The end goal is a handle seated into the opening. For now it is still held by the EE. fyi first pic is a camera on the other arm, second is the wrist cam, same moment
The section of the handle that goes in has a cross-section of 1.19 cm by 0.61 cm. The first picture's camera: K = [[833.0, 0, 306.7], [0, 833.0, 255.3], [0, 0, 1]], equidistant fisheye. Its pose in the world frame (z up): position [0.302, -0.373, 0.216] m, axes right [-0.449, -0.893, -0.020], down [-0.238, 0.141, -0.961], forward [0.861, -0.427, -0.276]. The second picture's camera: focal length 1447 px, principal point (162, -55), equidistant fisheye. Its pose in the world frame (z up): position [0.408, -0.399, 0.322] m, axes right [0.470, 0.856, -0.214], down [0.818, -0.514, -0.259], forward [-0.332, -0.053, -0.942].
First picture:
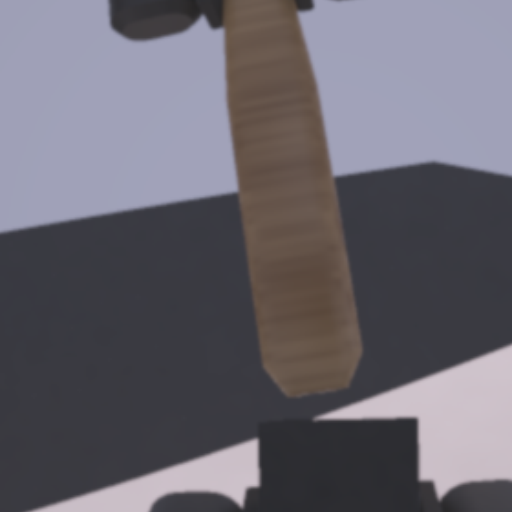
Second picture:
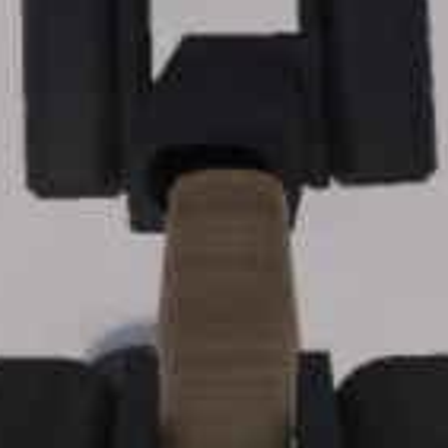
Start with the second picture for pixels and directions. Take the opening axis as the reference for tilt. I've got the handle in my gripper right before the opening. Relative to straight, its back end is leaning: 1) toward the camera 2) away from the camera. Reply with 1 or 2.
1

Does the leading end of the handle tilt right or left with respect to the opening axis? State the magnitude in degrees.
7° left

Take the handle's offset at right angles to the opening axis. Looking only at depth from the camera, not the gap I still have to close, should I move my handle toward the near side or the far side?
Toward the far side.

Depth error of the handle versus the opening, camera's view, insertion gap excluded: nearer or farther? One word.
nearer
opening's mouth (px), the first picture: (339, 419)
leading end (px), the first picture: (317, 392)
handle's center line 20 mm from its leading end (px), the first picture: (292, 228)
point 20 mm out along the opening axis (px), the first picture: (336, 253)
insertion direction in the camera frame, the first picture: [0.02, 0.98, -0.18]
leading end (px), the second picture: (227, 186)
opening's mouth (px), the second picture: (208, 181)
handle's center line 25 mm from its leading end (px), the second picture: (227, 286)
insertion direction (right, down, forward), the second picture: [0.18, -0.20, 0.96]
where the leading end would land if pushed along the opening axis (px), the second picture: (231, 175)
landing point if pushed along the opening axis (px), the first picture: (318, 419)
